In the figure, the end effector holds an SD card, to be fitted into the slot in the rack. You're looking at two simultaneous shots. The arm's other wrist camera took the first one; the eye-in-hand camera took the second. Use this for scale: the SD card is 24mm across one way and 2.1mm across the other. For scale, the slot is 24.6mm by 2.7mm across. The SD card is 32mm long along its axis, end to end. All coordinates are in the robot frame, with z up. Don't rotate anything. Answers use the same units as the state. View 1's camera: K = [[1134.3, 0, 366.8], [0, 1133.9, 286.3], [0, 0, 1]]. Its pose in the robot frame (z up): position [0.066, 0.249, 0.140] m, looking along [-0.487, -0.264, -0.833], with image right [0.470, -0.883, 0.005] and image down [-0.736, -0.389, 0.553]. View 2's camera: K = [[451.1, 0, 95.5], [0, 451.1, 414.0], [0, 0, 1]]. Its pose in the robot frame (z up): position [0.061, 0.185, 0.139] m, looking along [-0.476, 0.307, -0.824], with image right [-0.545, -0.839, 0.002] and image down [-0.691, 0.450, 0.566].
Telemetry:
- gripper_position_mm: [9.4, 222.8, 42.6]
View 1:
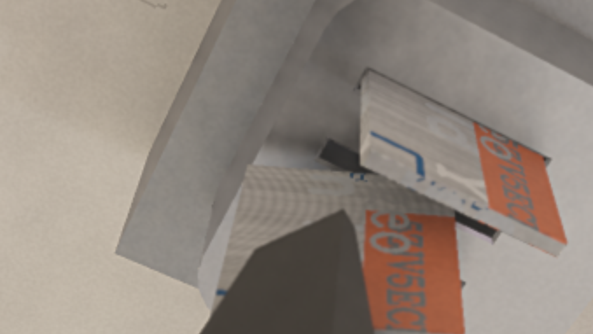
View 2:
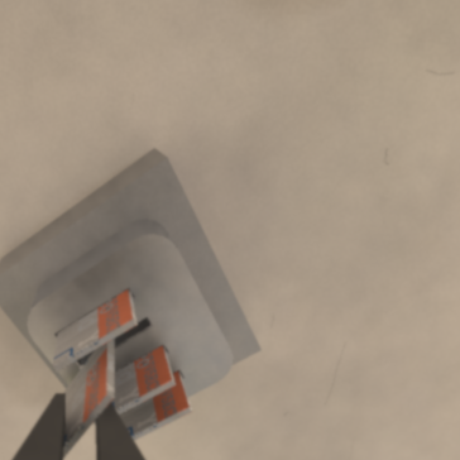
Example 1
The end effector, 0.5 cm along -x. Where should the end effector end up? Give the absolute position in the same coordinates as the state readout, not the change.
[4.4, 222.8, 42.6]
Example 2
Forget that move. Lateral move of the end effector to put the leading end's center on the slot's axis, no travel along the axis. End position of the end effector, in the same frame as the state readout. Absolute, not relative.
[9.4, 214.1, 42.6]
